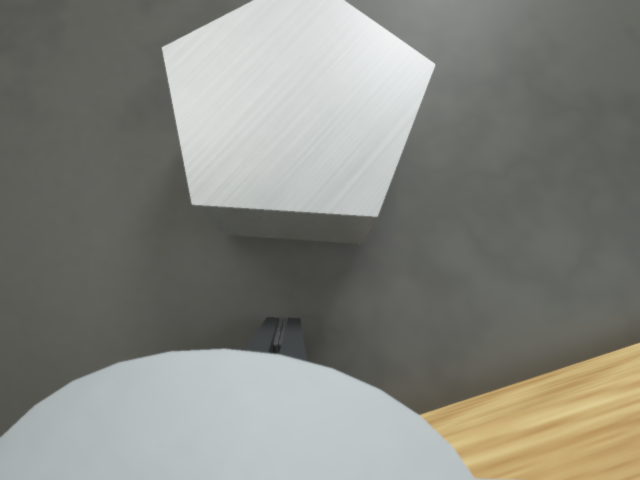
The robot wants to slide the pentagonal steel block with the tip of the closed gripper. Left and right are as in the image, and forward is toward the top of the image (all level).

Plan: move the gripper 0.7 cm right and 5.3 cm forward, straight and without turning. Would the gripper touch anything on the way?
Yes.

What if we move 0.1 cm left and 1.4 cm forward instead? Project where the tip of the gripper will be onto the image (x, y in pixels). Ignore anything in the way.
[281, 284]

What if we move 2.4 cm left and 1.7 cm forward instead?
[207, 275]

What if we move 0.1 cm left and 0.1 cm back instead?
[281, 334]

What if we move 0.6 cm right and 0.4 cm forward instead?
[305, 316]

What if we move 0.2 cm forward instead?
[284, 323]

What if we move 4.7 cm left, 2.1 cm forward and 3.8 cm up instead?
[46, 233]
